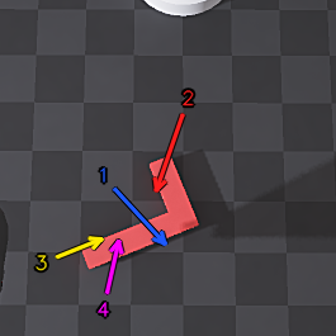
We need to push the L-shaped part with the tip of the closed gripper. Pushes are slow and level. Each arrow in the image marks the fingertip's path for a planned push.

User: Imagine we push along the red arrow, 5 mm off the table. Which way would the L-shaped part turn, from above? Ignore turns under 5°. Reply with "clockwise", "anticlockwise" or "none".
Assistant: none
